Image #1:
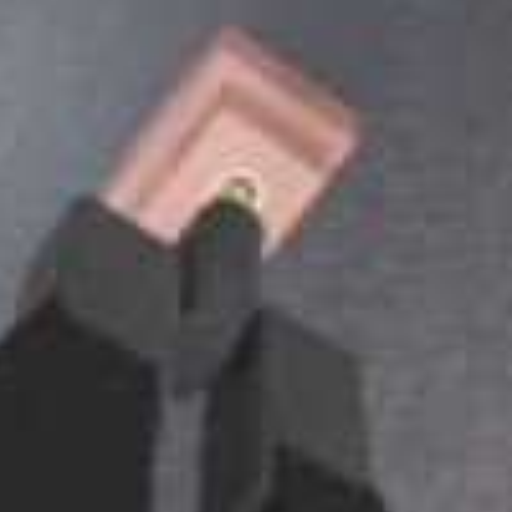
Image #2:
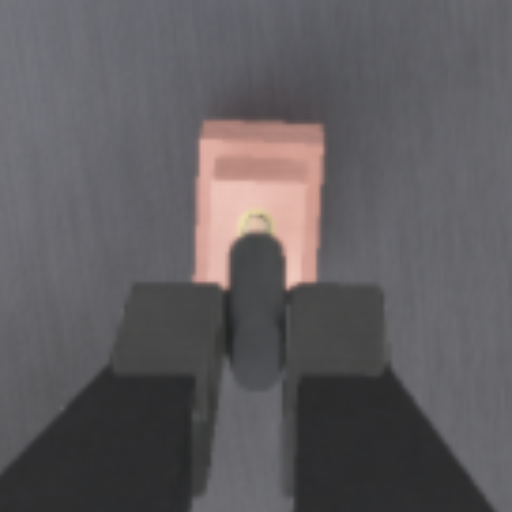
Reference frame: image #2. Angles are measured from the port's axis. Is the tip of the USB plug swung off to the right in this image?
No.
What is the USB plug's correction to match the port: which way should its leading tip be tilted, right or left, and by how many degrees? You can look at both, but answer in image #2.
Right, 2.1 degrees
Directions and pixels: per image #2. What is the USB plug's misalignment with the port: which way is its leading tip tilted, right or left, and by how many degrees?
Left, 2.1 degrees
